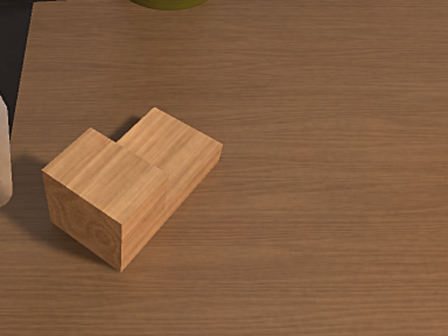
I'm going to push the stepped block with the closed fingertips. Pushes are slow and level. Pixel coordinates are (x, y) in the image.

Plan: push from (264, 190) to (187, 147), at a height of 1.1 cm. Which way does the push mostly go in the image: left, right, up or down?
left

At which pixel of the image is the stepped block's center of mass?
(125, 185)

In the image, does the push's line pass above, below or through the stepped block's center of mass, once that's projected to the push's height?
Above it

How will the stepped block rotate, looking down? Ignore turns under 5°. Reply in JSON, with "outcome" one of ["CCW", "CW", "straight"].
{"outcome": "CCW"}
